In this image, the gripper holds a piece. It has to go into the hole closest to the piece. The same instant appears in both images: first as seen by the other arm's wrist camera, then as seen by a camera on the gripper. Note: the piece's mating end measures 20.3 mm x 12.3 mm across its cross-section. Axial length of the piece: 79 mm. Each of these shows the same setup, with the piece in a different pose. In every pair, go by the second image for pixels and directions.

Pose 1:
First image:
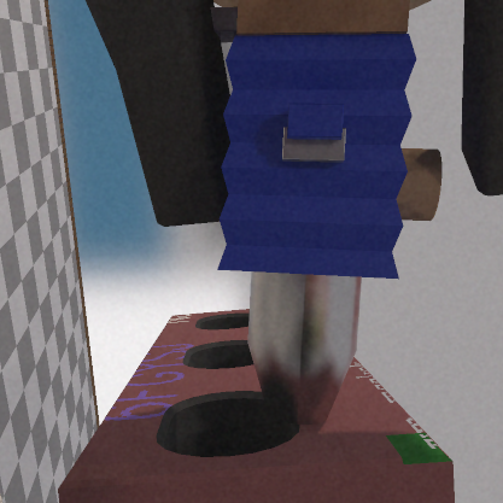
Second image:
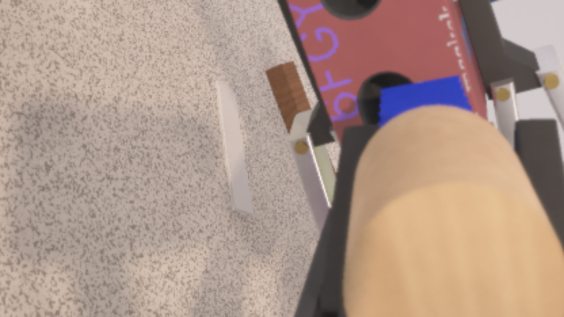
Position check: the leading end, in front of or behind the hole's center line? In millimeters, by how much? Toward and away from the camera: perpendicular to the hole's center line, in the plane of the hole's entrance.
In front, 4.3 mm
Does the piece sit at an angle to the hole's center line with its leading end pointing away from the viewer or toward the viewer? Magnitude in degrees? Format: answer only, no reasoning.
Away, 4 degrees
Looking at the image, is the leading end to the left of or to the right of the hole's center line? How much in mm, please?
Right, 7.5 mm
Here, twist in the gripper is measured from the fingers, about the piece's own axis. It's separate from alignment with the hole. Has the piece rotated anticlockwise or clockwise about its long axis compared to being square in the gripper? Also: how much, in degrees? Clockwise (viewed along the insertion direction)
Anticlockwise, 6 degrees

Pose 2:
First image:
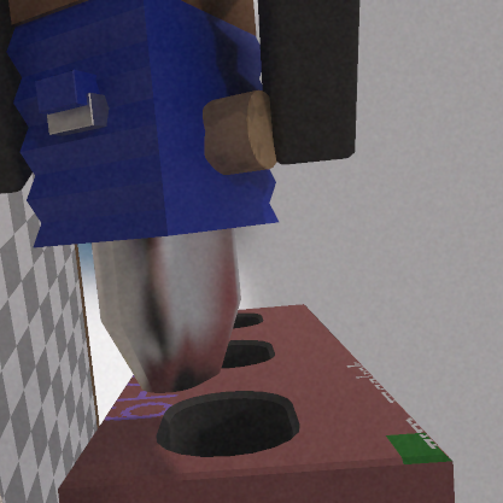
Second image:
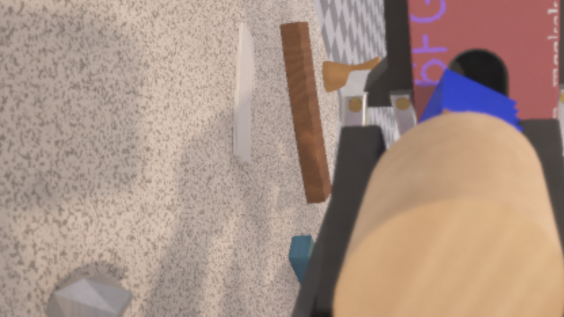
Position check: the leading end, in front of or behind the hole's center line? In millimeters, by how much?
Behind, 1.2 mm
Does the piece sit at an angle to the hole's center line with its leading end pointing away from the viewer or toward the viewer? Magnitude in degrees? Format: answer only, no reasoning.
Toward, 1 degree
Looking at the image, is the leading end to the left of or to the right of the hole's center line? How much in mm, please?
Left, 5.0 mm
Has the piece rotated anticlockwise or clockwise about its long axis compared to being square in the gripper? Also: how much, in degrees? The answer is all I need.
Clockwise, 28 degrees

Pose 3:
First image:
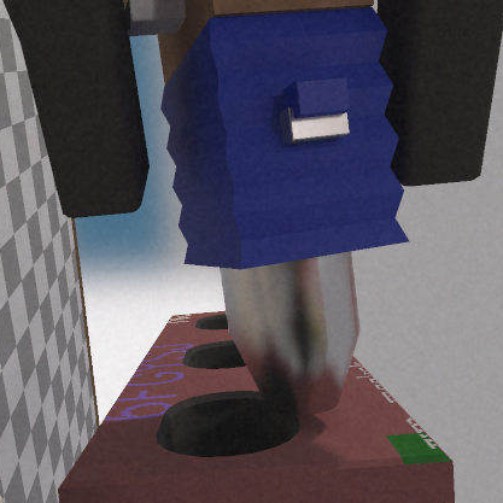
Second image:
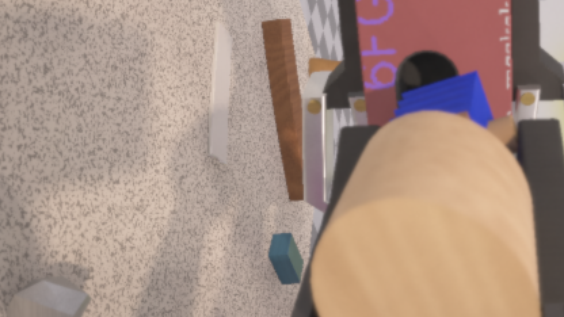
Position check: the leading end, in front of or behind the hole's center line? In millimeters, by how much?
Behind, 0.5 mm
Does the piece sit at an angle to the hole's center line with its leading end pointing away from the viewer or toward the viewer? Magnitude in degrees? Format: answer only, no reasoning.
Toward, 1 degree
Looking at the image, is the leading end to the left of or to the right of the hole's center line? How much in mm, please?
Right, 9.0 mm
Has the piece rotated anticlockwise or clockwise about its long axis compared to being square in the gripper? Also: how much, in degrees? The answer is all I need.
Anticlockwise, 17 degrees

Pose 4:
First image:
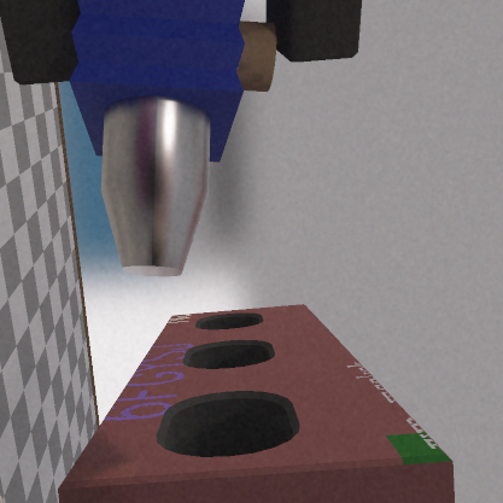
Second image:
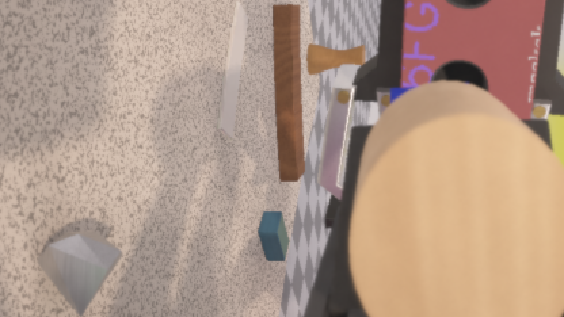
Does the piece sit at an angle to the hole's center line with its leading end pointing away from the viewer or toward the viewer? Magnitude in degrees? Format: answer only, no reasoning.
Away, 11 degrees
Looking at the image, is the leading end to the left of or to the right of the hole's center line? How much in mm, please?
Left, 7.4 mm
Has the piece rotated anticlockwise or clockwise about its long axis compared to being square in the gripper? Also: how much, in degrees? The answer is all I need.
Anticlockwise, 1 degree
